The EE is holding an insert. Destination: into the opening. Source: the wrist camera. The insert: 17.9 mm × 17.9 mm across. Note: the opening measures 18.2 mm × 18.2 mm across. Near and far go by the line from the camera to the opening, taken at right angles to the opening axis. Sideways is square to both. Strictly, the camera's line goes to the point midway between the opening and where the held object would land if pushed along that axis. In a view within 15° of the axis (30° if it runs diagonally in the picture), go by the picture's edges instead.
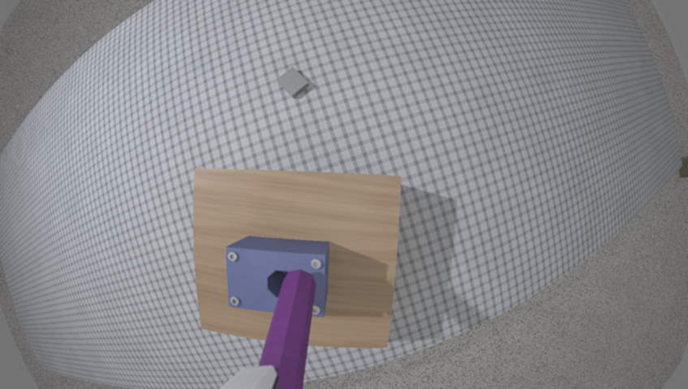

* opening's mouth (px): (281, 285)
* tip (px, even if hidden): (300, 281)
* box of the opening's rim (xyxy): [267, 270, 296, 298]
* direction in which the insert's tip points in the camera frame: [0.00, -0.32, 0.95]
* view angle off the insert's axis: 39 degrees
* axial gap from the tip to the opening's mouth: 6 mm
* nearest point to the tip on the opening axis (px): (279, 288)
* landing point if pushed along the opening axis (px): (301, 278)
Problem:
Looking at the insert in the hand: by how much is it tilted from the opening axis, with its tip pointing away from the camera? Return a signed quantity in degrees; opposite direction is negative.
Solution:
-17
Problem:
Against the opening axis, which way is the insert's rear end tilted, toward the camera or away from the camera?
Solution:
away
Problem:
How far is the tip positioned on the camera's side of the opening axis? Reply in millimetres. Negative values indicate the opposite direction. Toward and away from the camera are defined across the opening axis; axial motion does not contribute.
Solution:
11
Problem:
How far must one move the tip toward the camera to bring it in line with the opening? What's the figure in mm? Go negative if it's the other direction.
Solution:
-11
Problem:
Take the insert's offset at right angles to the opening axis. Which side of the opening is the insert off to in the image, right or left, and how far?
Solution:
Right, 9 mm
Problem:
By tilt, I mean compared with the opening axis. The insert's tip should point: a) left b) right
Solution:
b
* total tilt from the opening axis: 19 degrees
